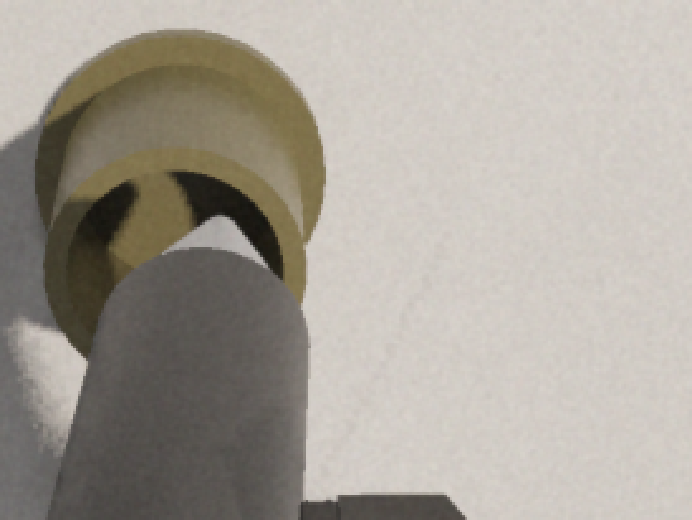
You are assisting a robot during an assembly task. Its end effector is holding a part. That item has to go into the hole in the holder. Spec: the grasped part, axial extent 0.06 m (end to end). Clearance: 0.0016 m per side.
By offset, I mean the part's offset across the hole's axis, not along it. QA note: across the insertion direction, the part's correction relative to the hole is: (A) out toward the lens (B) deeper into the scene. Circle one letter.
B
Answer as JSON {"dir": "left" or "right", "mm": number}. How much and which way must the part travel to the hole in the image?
{"dir": "left", "mm": 2.8}
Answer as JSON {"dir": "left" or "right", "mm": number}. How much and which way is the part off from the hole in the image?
{"dir": "right", "mm": 2.8}
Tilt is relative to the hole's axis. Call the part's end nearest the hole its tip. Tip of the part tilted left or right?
Right
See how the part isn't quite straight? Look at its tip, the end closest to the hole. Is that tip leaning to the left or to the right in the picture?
Right
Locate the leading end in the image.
(220, 232)
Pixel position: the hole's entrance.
(174, 275)
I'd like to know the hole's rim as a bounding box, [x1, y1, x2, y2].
[66, 171, 283, 372]
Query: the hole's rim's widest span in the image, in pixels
217 px
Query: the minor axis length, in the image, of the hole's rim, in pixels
202 px
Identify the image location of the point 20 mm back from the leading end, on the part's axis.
(198, 372)
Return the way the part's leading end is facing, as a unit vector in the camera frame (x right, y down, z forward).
[0.09, -0.55, 0.83]
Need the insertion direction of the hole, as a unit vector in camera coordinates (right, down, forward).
[0.04, -0.55, 0.83]
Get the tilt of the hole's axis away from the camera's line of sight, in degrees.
23 degrees
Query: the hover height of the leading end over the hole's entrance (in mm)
1.8 mm
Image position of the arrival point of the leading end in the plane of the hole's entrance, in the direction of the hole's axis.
(220, 221)
